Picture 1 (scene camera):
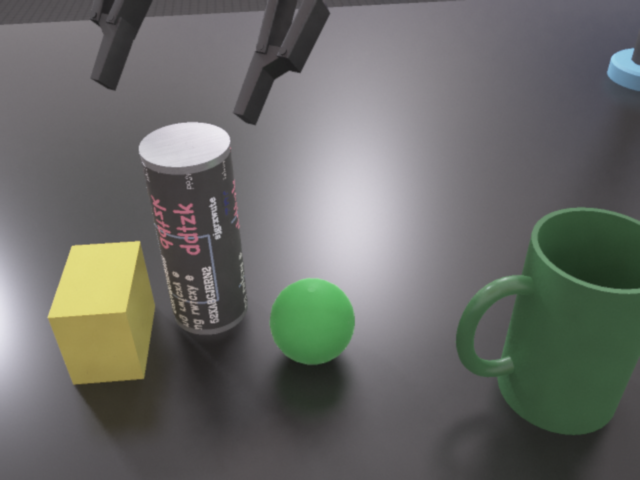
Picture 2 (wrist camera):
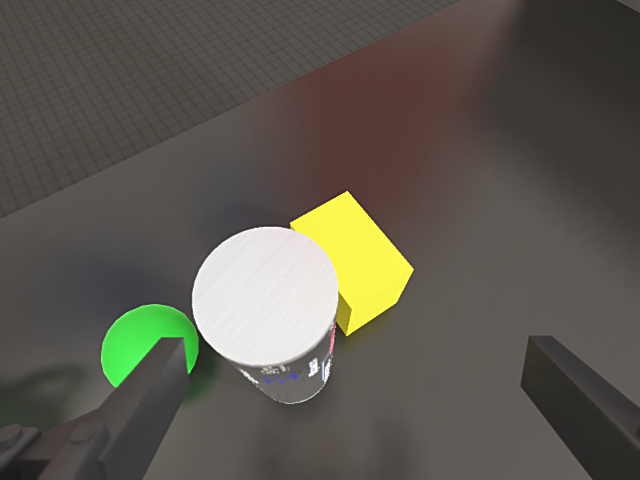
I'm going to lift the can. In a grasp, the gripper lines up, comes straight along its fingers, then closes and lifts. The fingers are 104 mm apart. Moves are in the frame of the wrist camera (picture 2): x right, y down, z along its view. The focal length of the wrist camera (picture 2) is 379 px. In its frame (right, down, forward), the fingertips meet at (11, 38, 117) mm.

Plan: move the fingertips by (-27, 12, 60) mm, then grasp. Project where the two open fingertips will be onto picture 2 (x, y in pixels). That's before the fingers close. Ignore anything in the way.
(175, 346) and (397, 345)

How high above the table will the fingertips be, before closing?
85 mm

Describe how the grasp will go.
It's held firmly, and lifts cleanly.

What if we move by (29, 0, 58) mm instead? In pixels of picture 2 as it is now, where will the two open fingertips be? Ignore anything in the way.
(294, 322) and (520, 321)

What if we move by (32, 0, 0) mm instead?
(291, 362) and (628, 361)

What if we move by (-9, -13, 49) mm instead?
(206, 296) and (443, 295)

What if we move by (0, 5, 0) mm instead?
(187, 378) and (524, 377)

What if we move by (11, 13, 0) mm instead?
(221, 403) and (559, 402)

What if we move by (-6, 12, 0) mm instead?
(168, 401) and (505, 400)

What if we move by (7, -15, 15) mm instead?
(222, 305) and (521, 304)
